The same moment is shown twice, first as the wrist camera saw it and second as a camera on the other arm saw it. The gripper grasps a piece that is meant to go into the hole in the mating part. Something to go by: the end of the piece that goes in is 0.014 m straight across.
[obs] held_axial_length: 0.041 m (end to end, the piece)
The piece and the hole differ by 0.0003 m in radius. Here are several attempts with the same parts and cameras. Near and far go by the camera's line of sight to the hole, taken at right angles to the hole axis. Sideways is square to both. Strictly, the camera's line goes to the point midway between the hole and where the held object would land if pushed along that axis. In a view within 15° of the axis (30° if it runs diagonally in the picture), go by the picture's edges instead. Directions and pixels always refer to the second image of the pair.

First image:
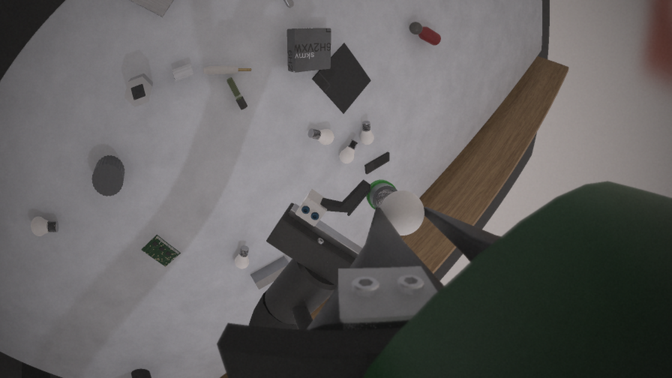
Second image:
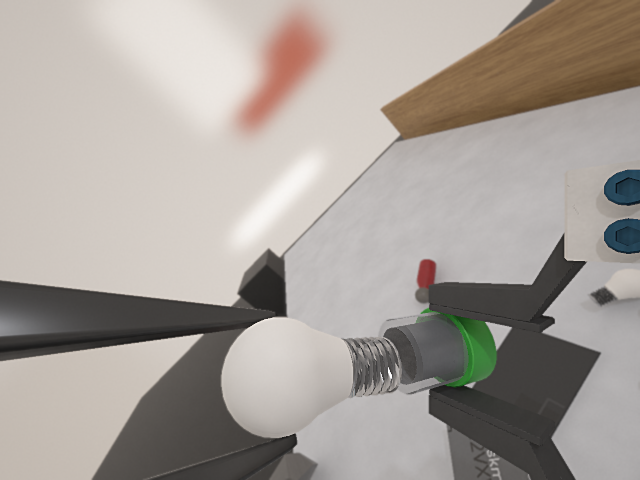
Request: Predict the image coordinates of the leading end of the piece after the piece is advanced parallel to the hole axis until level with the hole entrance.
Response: [398, 361]

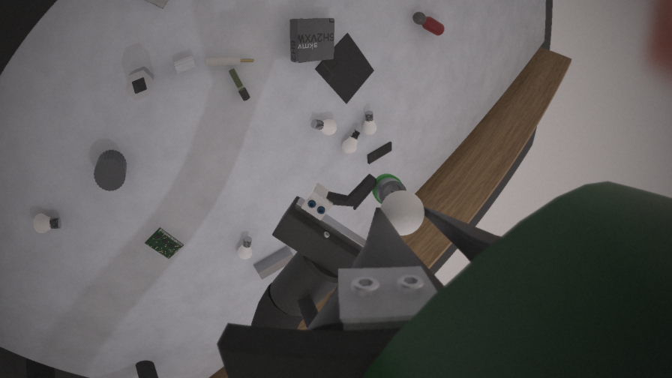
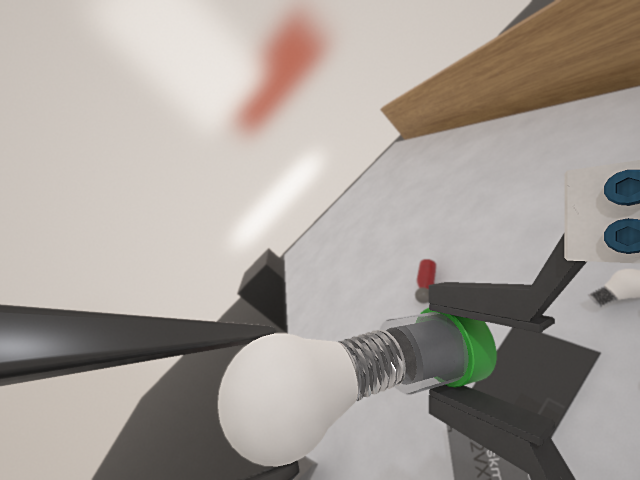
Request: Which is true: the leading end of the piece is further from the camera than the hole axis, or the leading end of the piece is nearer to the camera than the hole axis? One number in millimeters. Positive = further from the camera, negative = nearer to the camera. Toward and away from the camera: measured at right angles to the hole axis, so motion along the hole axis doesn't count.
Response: -2.7
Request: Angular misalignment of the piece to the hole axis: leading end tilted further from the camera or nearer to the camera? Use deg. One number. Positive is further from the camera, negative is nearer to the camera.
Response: 0.5
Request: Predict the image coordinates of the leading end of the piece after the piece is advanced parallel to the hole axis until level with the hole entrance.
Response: [403, 352]

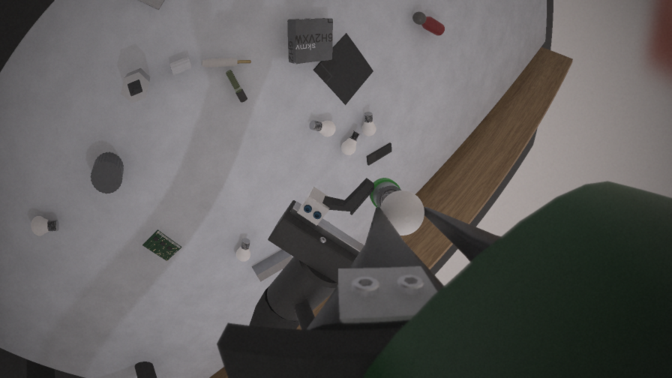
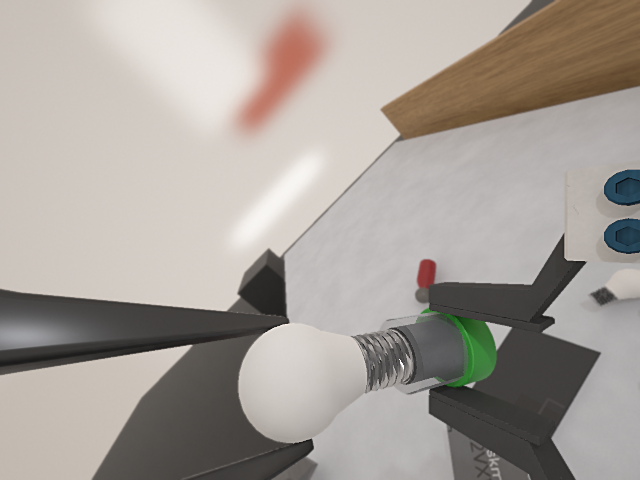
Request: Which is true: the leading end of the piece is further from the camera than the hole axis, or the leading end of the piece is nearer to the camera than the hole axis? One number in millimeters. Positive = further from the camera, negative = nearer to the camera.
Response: -0.1
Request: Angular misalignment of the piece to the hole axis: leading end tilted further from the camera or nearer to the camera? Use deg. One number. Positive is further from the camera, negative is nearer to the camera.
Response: -0.1
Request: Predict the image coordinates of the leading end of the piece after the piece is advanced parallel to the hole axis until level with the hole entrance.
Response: [398, 354]

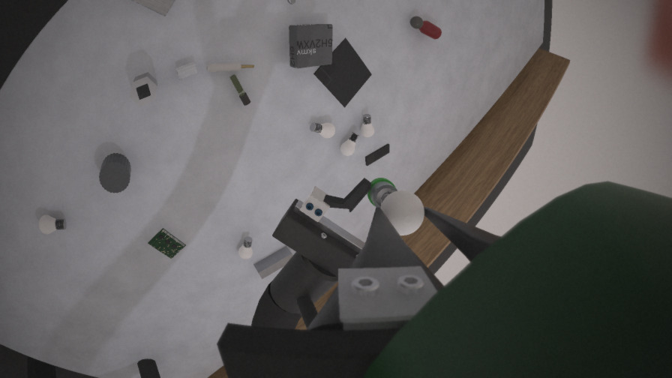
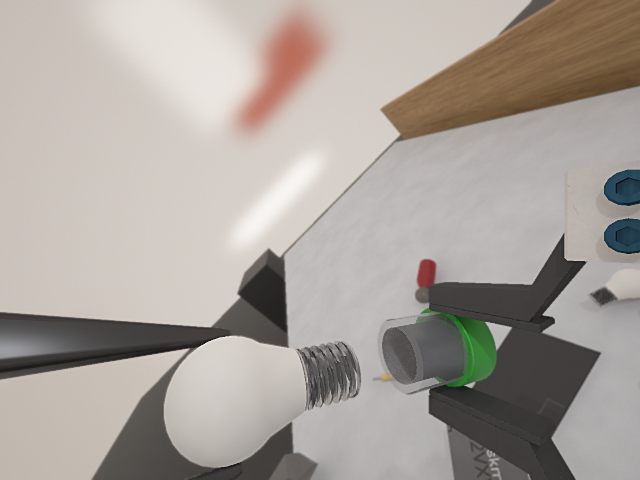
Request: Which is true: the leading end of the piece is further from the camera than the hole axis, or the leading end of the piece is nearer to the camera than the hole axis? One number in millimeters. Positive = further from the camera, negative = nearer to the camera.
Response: 1.9
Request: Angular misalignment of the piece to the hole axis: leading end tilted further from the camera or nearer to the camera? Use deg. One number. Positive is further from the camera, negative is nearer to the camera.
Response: 0.0
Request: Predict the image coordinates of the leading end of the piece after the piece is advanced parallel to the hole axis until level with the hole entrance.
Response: [394, 357]

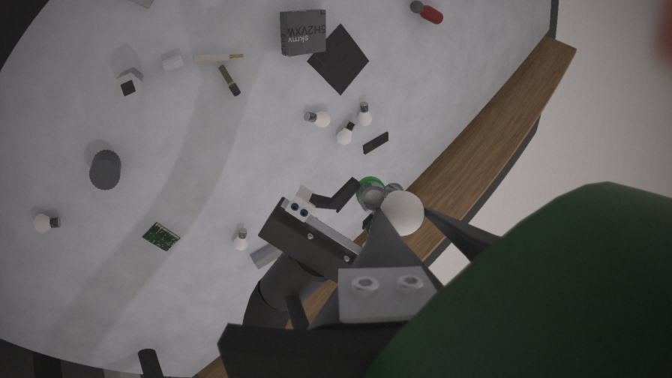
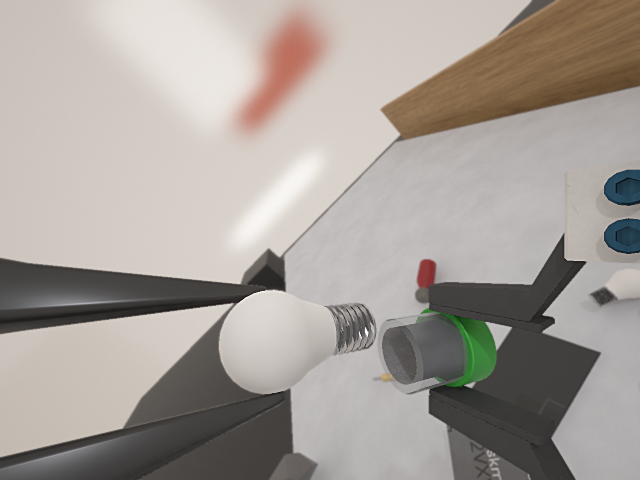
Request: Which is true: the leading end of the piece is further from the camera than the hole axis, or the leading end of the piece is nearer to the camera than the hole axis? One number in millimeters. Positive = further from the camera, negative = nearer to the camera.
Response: 8.8
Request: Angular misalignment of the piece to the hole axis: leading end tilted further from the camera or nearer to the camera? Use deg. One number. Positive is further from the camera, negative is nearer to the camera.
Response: 8.0
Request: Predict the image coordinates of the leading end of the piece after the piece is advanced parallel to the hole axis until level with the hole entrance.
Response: [372, 323]
